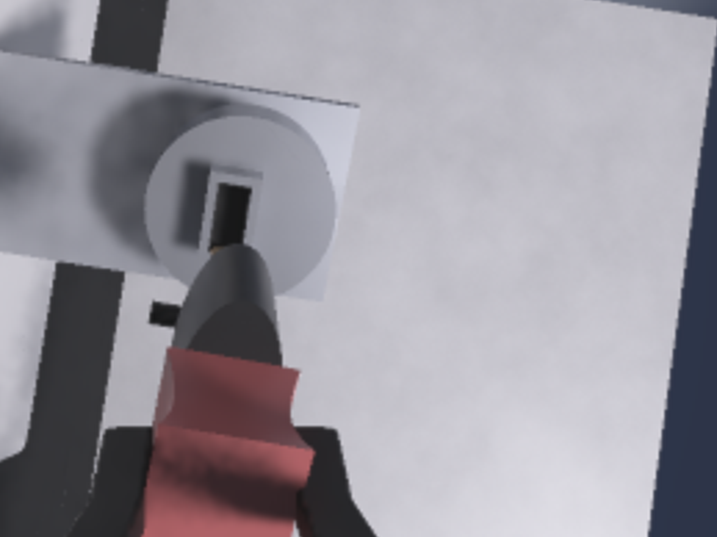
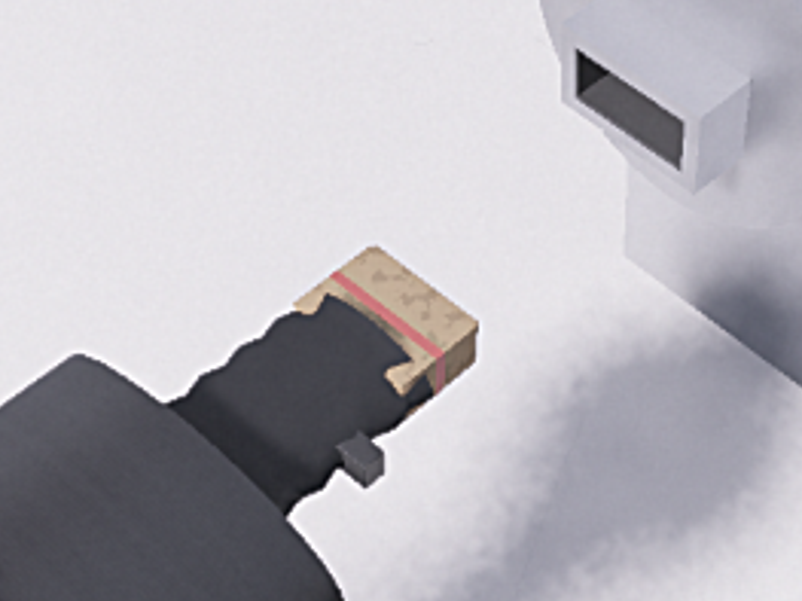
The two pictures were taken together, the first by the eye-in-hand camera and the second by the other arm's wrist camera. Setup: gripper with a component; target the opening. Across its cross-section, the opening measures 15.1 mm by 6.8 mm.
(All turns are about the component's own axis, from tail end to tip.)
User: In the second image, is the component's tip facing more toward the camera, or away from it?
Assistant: away
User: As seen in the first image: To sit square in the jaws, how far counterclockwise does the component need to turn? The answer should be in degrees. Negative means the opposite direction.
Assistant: 11
